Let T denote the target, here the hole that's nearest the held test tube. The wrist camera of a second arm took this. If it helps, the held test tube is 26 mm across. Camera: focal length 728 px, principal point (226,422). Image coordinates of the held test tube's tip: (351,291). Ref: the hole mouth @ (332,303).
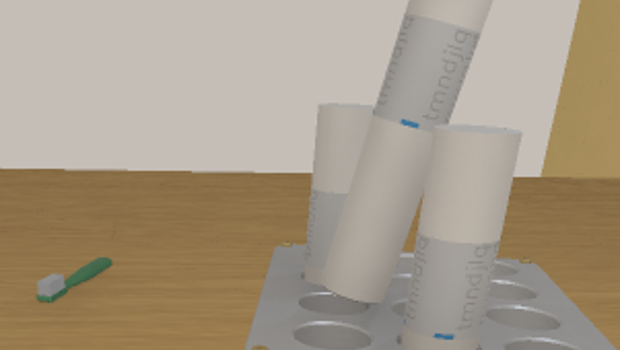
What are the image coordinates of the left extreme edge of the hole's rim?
(298,300)

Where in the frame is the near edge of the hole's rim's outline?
(331,313)

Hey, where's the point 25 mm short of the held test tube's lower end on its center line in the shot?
(372,230)

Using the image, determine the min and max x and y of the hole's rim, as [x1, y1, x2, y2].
[298, 292, 367, 314]

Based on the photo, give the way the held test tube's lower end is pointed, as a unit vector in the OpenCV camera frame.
[-0.24, 0.85, 0.47]

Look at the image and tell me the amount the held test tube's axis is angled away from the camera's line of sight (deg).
74°

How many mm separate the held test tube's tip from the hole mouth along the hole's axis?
5.3 mm

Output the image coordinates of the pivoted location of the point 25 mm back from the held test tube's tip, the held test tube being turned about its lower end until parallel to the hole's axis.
(358,228)

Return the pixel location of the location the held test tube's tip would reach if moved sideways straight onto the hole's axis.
(334,290)

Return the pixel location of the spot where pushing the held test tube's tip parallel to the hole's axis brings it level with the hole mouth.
(349,304)

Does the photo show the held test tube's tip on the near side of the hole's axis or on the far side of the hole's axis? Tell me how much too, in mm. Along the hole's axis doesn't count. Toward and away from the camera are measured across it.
Unclear from this view: somewhere between 9.0 mm to the near side and 2.0 mm to the far side. I'd look again from closer, or from another side.

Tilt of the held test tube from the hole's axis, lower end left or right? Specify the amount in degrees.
left, 12°

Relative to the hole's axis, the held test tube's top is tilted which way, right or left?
right

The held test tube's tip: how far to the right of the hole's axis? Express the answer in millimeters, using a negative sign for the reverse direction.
+6.7
